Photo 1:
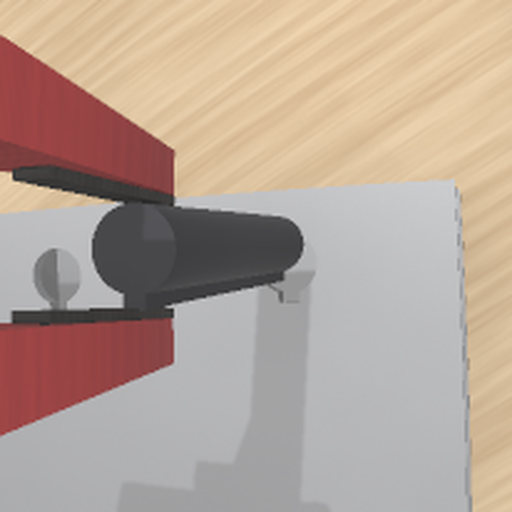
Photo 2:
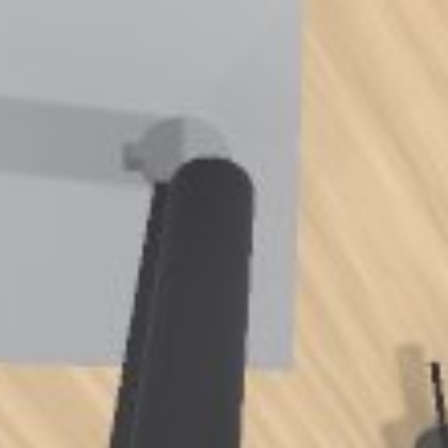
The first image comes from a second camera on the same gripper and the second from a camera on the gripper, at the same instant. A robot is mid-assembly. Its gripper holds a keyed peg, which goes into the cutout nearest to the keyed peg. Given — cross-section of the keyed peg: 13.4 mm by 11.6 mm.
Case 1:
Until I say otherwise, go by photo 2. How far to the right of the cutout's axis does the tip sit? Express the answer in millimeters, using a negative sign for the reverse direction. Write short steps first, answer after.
Tip at x=211, y=194, cutout at x=184, y=158
Gap along the axis ≈ 9.3 mm
Pushed straight in, it lands at x=215, y=160
Its miss has a component of 30.7 px right
Scale that way ≈ 7.2 px/mm
Offset = 30.7 / 7.2 = 4.3 mm
Final answer: 4.3
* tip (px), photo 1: x=276, y=244
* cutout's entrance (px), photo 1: x=287, y=263
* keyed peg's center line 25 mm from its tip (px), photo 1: x=242, y=245
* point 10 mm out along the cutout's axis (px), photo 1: x=276, y=264
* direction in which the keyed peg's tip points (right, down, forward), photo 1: [0.18, -0.07, 0.98]
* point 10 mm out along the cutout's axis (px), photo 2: x=179, y=195
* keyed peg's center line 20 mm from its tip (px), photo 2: x=202, y=278
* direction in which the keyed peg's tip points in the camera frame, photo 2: [0.05, -0.55, 0.84]
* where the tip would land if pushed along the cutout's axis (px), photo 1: x=286, y=243

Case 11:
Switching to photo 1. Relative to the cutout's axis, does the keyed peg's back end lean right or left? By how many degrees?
0°
